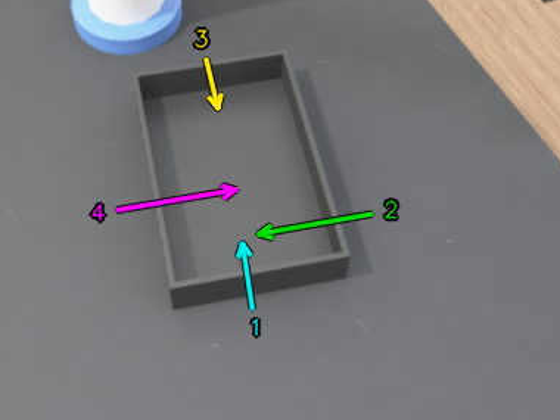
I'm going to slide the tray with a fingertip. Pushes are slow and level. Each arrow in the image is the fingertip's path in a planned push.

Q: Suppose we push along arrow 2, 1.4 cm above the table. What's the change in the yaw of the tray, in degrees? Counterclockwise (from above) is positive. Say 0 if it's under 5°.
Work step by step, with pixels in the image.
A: The push goes from (371, 214) to (259, 233).
In the image, it goes mostly left.
The center of mass is at (233, 175).
The push's line passes below the center of mass.
Pushing left, below the center of mass, turns it clockwise.
Answer: -29
